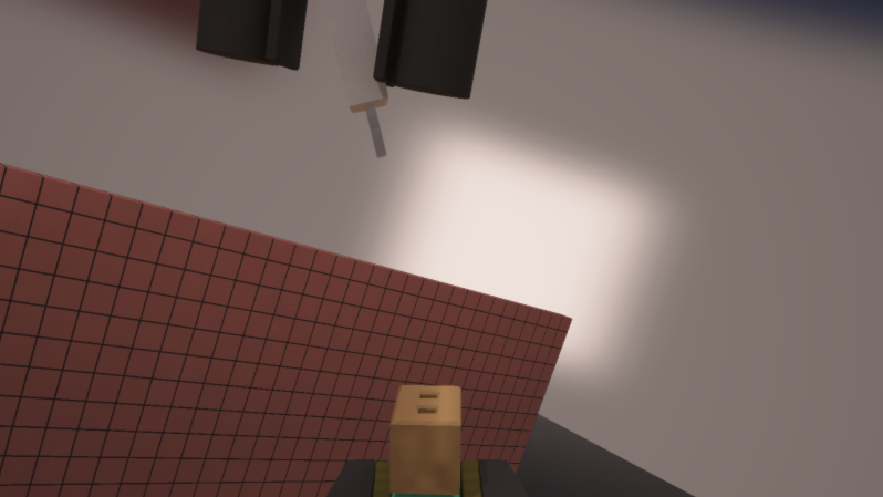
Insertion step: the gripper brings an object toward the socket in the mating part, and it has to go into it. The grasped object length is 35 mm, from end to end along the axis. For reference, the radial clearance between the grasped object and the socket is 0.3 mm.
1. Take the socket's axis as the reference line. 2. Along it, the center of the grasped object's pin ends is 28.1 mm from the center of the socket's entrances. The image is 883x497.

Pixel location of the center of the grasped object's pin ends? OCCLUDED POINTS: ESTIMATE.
(381, 156)

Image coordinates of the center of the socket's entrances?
(427, 401)

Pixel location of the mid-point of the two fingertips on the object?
(333, 74)

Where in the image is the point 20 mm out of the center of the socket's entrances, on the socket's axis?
(428, 235)

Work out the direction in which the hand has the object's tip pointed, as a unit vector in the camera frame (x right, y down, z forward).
[0.23, 0.95, 0.21]

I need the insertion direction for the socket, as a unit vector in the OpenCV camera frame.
[0.00, 0.97, 0.23]

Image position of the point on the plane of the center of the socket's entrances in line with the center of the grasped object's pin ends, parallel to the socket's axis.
(383, 329)

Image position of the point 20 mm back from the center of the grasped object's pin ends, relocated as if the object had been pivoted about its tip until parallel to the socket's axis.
(380, 21)

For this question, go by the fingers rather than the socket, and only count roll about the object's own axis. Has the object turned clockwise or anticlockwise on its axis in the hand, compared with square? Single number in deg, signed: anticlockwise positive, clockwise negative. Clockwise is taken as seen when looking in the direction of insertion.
9.2

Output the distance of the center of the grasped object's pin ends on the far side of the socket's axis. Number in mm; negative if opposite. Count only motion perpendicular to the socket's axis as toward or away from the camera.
35.5

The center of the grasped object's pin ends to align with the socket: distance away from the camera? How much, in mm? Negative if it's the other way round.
-35.5

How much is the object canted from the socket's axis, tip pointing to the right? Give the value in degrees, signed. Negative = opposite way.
13.5

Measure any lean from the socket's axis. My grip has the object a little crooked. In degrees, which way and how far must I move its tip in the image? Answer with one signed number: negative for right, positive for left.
13.5°
